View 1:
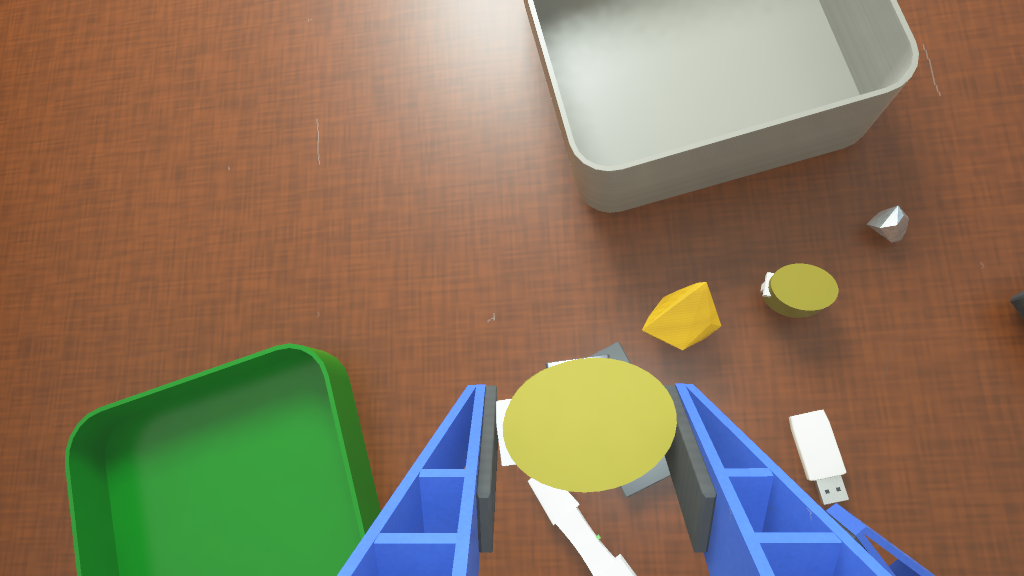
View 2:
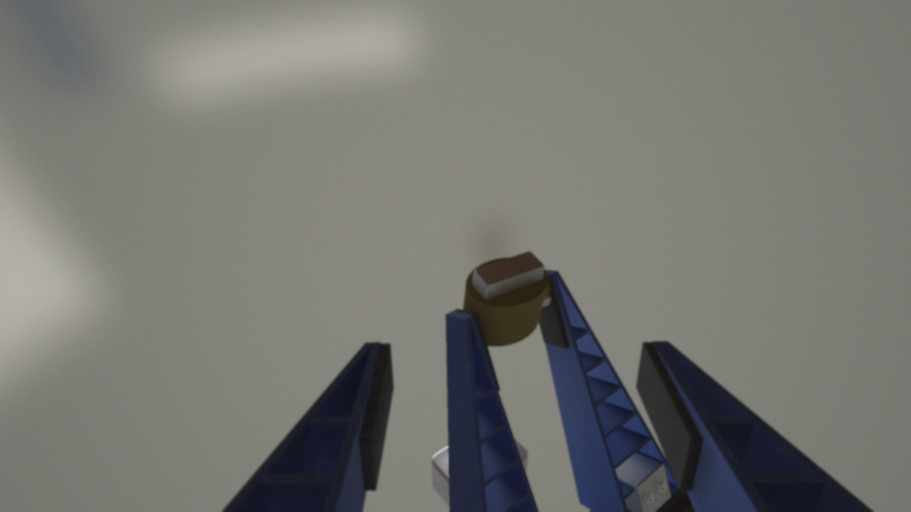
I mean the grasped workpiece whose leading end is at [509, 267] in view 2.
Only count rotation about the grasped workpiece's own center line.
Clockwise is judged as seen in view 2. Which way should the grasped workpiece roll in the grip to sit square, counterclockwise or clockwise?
Counterclockwise

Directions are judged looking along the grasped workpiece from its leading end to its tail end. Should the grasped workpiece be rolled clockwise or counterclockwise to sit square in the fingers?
Counterclockwise

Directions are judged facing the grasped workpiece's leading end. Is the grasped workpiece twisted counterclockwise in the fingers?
No

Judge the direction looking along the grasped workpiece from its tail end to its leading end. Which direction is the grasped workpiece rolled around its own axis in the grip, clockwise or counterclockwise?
Counterclockwise
